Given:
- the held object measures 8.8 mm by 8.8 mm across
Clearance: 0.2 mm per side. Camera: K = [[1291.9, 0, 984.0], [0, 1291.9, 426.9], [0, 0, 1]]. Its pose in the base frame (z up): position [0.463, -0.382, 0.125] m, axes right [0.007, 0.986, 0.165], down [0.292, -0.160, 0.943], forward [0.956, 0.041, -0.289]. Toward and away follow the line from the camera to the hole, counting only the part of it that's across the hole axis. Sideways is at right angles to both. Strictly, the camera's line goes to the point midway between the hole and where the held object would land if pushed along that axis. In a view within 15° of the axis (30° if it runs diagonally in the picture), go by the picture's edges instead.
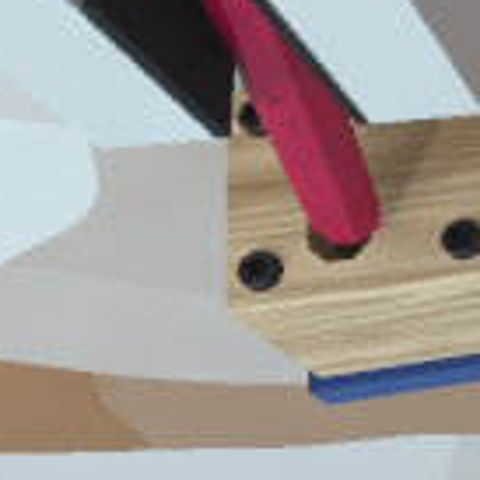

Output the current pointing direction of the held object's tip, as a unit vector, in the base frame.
[0.96, -0.28, -0.06]
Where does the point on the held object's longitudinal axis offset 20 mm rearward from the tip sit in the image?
[319, 150]
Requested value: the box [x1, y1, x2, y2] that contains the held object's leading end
[315, 191, 376, 241]
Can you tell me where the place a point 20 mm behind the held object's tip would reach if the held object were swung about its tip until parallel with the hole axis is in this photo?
[270, 146]
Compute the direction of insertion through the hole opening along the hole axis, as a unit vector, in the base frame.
[1.00, 0.00, 0.00]
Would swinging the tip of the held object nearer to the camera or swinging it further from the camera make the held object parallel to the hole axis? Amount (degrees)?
nearer, 13°
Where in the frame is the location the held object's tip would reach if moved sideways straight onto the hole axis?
[325, 218]
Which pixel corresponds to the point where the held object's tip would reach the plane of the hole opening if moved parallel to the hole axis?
[360, 229]
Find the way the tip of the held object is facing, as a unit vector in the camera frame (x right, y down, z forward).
[-0.28, 0.27, 0.92]
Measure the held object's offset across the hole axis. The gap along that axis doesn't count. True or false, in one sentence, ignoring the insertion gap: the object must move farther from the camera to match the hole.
True, it must move farther from the camera.
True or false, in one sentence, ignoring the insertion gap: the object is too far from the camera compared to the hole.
False, it is not too far from the camera.
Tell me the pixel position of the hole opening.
[339, 231]
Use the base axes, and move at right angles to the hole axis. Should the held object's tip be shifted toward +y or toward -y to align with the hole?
-y
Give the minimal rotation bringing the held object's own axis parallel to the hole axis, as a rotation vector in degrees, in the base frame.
[0, -3, 16]
